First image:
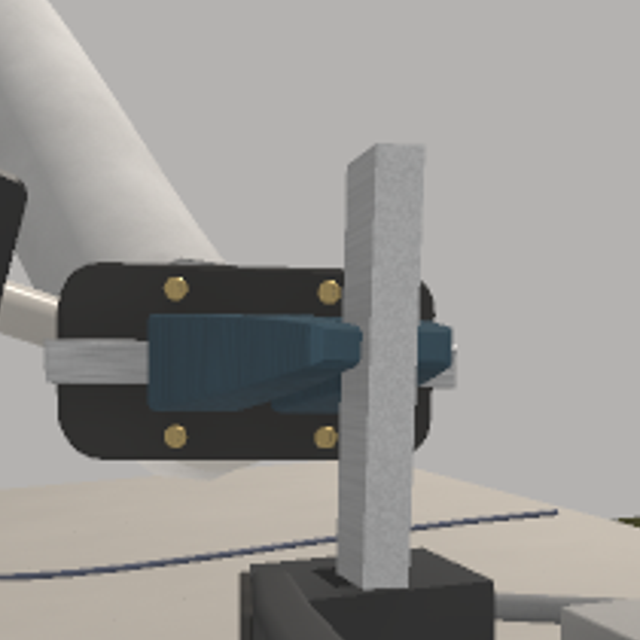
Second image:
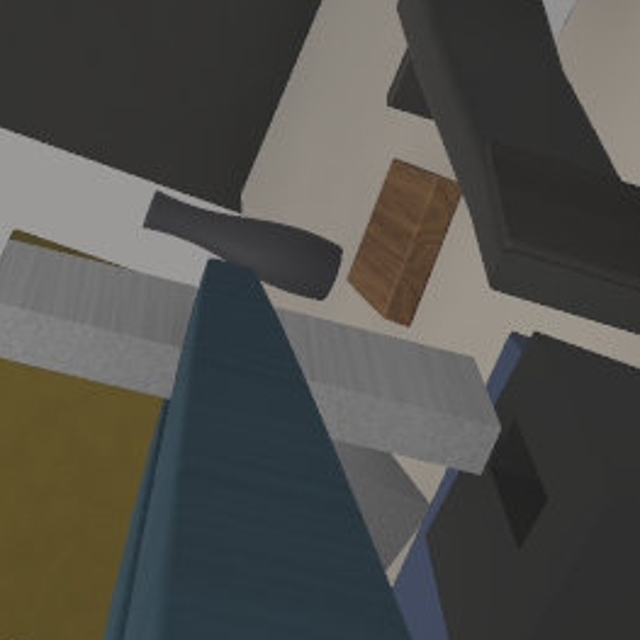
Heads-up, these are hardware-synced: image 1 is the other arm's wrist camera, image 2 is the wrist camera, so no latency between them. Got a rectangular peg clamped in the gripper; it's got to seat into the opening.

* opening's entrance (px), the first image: [343, 576]
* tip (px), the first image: [370, 580]
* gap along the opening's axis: 1.7 mm
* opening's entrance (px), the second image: [516, 481]
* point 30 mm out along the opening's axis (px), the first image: [334, 378]
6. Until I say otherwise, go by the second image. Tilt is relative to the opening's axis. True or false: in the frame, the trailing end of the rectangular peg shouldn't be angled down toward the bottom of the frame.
True
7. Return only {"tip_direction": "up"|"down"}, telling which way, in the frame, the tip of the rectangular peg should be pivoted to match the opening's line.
{"tip_direction": "down"}
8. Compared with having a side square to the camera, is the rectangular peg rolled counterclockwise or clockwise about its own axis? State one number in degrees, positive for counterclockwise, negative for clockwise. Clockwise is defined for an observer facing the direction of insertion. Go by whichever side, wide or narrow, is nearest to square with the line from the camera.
-29
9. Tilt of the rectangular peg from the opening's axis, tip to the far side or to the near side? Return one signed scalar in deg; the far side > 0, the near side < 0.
-1
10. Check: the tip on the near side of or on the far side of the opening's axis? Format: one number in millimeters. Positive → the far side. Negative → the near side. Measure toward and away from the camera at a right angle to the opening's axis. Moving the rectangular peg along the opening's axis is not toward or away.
12.1
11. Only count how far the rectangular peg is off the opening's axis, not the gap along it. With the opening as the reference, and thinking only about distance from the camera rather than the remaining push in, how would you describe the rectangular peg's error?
Further from the camera than the target
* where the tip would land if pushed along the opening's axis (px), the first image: [371, 592]
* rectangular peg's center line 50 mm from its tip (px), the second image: [59, 309]
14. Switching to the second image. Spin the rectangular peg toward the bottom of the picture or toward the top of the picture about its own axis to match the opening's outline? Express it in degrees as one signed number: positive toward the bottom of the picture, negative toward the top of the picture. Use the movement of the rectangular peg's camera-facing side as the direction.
-1
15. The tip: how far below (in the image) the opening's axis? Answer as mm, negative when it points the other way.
-5.6
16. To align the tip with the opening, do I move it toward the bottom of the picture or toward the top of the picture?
down
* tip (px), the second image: [477, 413]
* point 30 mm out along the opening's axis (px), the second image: [254, 390]
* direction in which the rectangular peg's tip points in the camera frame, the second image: [0.96, 0.26, 0.10]
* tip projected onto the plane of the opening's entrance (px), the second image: [490, 418]
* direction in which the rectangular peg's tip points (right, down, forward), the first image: [-0.01, 0.98, 0.19]
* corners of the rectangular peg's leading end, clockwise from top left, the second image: [473, 357], [501, 427], [480, 475], [455, 401]
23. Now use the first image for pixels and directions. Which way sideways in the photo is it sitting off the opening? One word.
right
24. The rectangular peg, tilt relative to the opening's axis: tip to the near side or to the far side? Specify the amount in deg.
near side, 3 degrees
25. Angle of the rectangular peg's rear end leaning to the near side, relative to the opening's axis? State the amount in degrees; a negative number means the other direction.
-3
